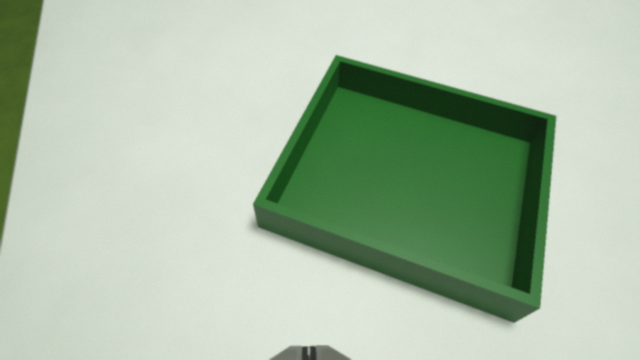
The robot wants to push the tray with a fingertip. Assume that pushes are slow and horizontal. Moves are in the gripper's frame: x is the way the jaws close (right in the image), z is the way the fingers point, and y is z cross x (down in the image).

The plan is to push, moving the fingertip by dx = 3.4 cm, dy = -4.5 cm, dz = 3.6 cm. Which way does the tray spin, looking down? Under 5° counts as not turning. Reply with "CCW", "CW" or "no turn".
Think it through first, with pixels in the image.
The push goes from (308, 350) to (385, 207).
In the image, it goes mostly up.
The center of mass is at (410, 174). Projected to the push's height, it's at (414, 163).
The push's line passes through the center of mass.
Pushing up, through the center of mass, slides it with almost no turn.
Answer: no turn
